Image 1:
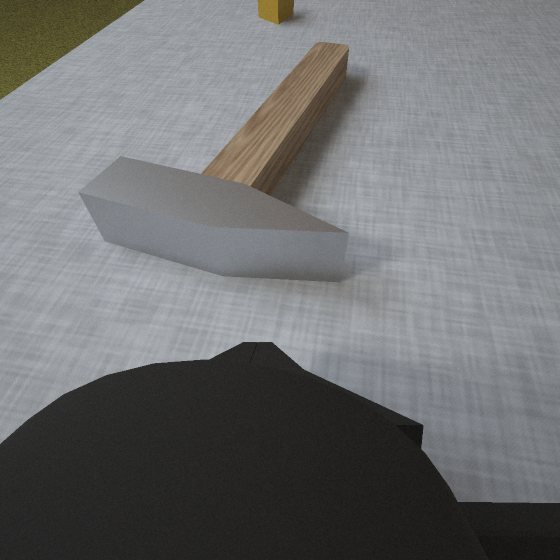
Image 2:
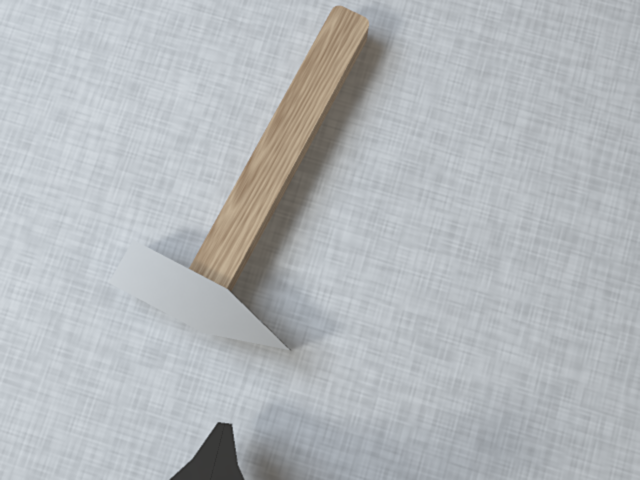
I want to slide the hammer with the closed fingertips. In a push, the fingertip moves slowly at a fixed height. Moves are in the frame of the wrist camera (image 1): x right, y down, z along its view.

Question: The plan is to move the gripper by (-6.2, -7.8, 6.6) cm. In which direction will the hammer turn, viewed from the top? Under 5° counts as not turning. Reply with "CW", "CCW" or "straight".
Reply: CW
